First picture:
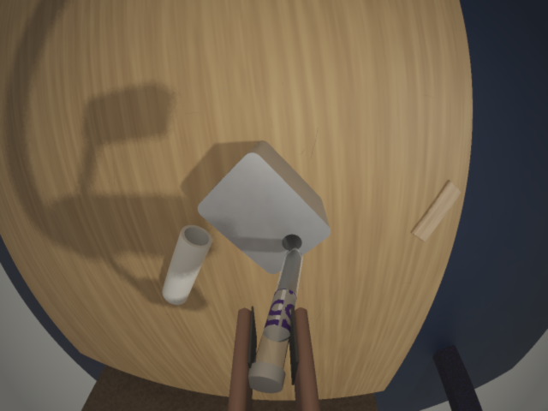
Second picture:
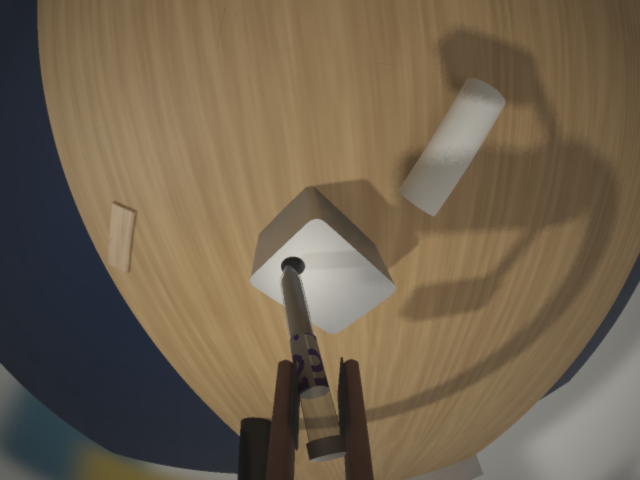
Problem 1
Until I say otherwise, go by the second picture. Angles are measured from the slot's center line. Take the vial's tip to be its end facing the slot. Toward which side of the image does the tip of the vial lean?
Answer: Left

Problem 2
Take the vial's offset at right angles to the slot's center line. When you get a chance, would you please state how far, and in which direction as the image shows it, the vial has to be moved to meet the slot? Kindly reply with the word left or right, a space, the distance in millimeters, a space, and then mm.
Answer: right 2.2 mm

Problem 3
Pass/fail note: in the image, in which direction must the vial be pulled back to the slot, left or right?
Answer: Right

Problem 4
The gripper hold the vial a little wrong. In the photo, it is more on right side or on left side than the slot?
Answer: Left side

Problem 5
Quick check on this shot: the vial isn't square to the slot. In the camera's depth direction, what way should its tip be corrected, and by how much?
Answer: Away from the camera, 4°

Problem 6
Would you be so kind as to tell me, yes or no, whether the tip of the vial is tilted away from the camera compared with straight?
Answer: No

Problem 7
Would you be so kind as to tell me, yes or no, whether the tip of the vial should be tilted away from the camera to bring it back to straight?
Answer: Yes

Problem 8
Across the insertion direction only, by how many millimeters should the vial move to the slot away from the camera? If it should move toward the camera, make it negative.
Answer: +2.1 mm

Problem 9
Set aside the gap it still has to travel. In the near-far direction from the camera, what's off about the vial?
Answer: It's too near the camera.
